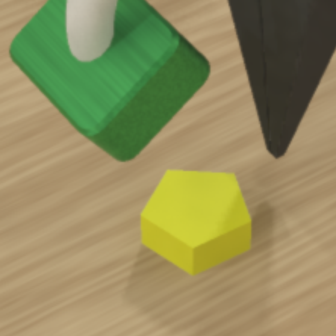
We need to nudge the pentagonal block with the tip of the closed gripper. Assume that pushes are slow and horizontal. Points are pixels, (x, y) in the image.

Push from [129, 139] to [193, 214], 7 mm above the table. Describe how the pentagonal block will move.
It slides along with almost no turn.
